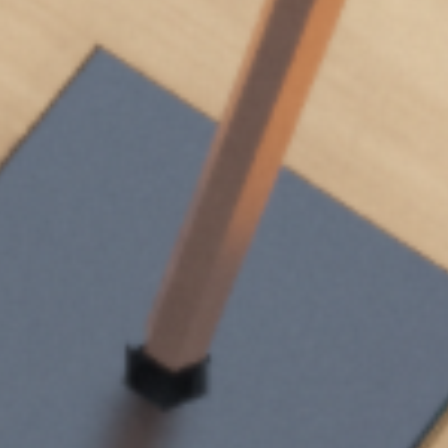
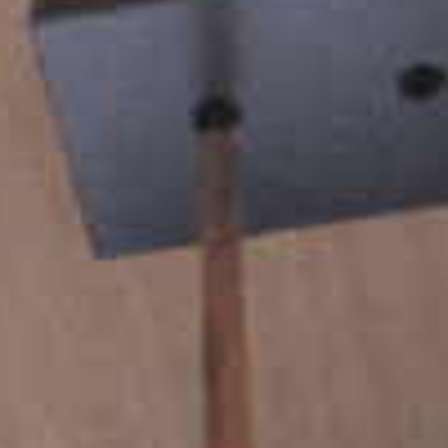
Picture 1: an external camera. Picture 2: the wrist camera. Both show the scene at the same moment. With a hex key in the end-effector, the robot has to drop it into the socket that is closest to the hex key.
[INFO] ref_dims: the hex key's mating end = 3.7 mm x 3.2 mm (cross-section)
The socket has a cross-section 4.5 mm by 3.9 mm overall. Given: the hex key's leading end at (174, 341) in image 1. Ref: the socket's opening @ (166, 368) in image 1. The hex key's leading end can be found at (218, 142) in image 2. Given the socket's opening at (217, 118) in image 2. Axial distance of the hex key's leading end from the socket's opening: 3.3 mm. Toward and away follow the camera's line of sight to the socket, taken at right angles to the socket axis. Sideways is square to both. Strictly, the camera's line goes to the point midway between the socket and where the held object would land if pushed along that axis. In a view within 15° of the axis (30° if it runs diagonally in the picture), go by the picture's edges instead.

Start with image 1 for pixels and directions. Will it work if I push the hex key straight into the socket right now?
Yes. It's lined up and straight, so slide it straight in.
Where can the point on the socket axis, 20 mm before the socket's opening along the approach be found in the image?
(231, 201)
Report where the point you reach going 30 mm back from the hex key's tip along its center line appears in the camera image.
(275, 76)
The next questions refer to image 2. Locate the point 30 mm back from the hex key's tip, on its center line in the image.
(227, 405)
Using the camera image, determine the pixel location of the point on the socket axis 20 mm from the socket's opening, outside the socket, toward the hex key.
(221, 274)
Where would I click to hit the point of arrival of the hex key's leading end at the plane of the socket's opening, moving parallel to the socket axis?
(217, 119)
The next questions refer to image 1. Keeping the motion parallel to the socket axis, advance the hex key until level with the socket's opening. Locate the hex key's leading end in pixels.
(164, 367)
